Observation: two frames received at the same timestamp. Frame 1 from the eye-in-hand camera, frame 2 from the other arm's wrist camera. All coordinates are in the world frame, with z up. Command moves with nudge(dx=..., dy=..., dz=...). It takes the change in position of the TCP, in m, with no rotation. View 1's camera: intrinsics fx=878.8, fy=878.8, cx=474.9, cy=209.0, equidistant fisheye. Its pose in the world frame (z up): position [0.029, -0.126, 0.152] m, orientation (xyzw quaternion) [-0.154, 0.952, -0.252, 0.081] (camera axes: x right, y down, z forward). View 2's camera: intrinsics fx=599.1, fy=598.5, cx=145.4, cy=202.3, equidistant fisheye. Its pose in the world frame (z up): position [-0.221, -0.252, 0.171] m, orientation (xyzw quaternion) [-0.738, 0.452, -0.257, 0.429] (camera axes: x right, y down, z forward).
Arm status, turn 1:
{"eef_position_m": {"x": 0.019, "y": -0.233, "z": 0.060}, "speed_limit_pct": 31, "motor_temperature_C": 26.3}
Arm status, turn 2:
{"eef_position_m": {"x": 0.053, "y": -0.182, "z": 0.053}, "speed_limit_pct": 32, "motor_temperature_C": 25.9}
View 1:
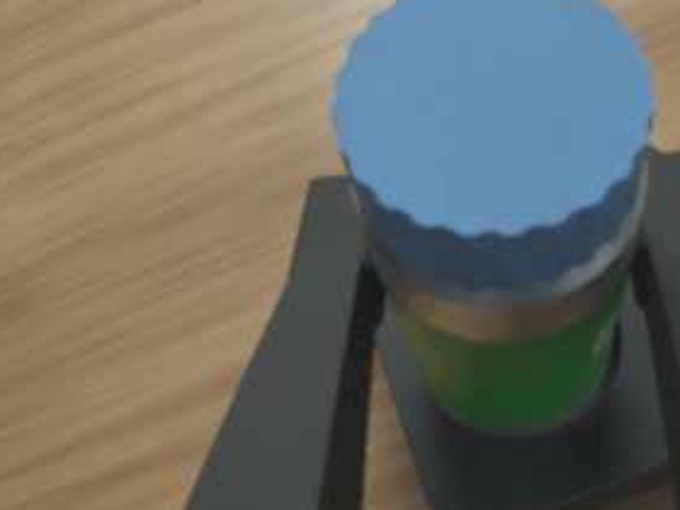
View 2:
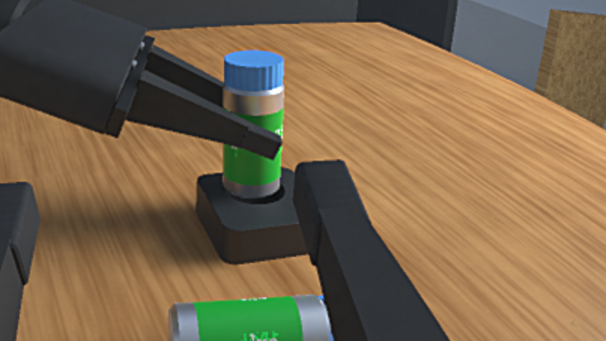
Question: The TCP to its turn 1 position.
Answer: nudge(dx=-0.034, dy=-0.051, dz=0.007)
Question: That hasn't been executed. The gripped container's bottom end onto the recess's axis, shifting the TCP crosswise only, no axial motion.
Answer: nudge(dx=0.000, dy=-0.002, dz=0.000)
